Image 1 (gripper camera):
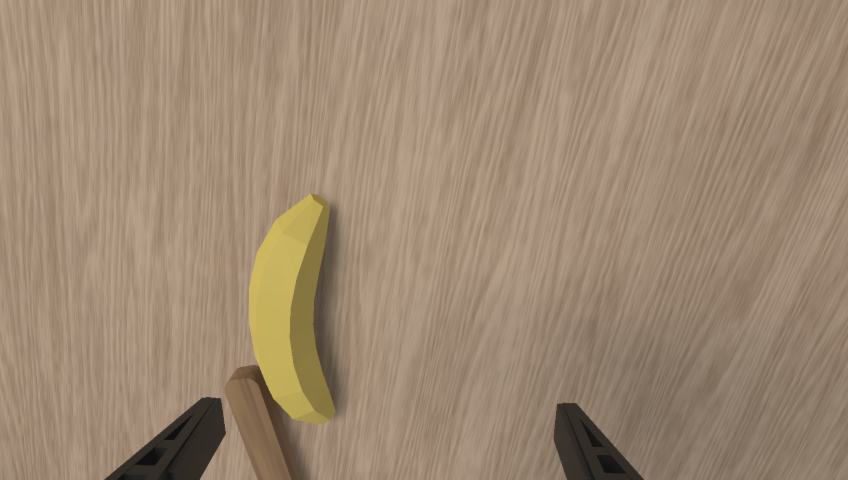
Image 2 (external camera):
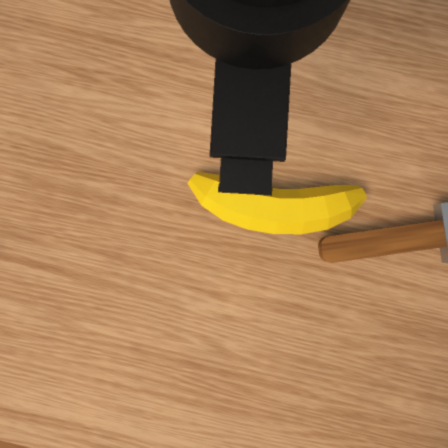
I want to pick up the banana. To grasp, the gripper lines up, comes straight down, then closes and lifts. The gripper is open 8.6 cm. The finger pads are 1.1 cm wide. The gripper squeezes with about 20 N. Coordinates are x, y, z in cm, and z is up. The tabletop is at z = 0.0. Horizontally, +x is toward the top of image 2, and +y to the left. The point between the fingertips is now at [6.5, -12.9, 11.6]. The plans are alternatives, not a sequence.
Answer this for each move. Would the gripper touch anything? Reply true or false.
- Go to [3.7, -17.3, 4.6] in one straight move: false
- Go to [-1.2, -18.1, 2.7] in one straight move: false
